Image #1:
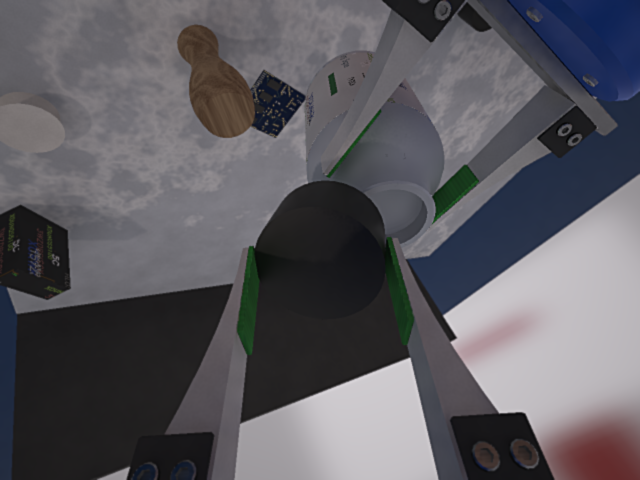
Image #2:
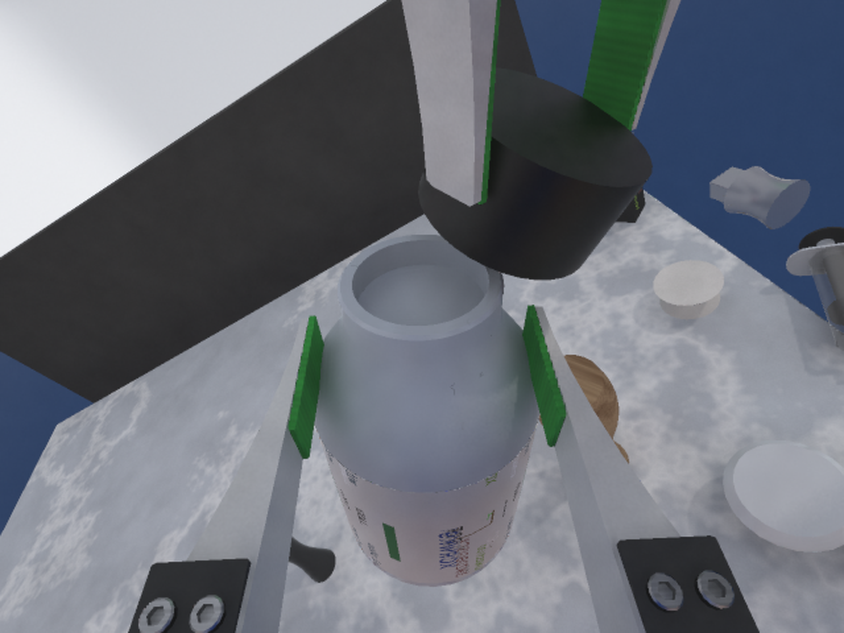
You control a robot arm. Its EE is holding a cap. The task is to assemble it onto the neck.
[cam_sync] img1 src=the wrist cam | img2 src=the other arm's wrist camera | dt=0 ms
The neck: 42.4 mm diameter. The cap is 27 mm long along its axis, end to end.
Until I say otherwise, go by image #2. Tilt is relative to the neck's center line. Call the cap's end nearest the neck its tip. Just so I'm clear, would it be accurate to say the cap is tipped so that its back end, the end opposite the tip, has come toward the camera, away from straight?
Yes
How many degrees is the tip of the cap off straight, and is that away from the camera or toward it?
4°, away from the camera
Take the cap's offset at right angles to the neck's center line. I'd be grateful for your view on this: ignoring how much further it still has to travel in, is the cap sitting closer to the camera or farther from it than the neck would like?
farther
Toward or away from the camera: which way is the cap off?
Away from the camera
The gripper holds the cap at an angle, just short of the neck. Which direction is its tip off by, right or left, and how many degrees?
Left, 19 degrees
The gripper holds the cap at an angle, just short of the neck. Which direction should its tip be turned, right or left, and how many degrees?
Right, 19 degrees
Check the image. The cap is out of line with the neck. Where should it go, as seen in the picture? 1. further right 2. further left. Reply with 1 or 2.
2
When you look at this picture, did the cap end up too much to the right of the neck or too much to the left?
right
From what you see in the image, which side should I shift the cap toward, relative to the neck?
The left
